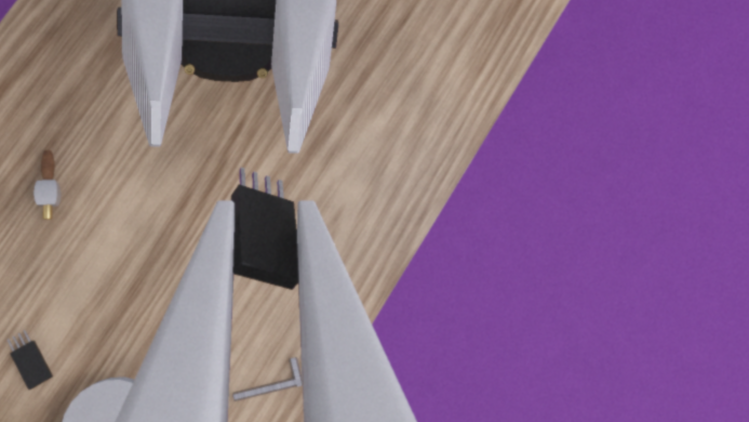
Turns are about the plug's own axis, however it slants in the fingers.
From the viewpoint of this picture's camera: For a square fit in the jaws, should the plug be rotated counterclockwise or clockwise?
counterclockwise
